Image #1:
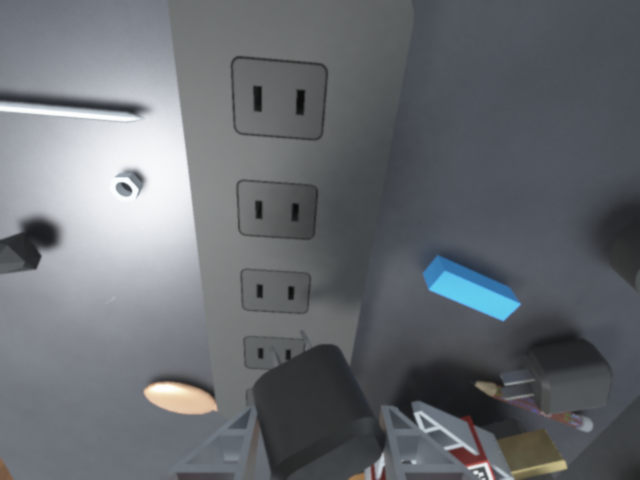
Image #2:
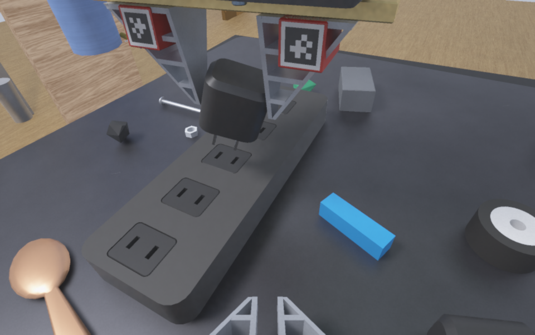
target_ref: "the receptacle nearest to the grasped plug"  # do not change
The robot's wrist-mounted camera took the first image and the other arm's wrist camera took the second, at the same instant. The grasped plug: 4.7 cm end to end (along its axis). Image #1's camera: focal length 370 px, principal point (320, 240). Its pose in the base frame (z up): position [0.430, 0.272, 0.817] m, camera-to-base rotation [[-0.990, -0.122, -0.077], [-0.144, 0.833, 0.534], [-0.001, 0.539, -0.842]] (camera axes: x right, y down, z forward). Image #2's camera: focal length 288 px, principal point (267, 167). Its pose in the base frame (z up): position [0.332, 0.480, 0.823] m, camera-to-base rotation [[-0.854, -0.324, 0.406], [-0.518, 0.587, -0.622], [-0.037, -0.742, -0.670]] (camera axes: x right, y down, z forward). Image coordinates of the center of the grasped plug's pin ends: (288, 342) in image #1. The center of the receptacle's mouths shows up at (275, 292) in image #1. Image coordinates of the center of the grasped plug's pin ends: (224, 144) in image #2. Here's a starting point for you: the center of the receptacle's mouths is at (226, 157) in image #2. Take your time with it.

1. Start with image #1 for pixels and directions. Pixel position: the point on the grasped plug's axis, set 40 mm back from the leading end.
(326, 442)

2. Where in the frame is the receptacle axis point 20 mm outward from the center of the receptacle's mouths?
(269, 328)

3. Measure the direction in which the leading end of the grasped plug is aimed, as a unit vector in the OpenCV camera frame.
[-0.34, -0.51, 0.79]

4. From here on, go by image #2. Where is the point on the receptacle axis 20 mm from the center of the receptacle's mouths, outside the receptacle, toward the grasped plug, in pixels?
(222, 132)

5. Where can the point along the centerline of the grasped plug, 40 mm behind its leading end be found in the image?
(239, 88)

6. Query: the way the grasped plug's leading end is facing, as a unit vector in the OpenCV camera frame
[-0.28, 0.62, 0.73]

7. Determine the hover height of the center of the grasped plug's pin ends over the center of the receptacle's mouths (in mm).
18.9 mm

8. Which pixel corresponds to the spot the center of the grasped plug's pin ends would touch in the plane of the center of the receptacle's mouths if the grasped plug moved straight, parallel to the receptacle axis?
(228, 168)

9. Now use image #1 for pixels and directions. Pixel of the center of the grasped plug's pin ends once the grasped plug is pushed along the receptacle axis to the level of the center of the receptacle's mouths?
(292, 307)

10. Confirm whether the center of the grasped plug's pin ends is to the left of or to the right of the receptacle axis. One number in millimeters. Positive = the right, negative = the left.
7.5

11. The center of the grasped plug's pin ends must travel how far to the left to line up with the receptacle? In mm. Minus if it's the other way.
7.5

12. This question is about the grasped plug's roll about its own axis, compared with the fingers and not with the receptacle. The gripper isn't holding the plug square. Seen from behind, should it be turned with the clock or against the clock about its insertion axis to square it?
It should be turned with the clock.

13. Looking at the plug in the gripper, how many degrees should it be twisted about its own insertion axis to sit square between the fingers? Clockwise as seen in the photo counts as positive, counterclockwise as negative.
19°

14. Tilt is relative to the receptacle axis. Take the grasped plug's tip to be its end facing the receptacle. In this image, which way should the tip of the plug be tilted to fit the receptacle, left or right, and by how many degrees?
Right, 20 degrees

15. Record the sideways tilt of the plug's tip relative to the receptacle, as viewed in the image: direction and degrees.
Left, 20°

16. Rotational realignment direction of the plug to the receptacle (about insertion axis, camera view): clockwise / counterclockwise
clockwise

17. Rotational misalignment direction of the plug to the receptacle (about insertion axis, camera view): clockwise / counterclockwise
counterclockwise

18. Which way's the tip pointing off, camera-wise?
Away from the camera.

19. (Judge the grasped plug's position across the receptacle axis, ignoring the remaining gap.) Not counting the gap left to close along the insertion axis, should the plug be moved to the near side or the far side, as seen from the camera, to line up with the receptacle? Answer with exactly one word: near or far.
near

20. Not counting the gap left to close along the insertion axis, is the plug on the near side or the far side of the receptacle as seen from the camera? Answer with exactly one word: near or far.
far

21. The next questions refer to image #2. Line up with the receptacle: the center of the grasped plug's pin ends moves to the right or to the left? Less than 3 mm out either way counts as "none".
none
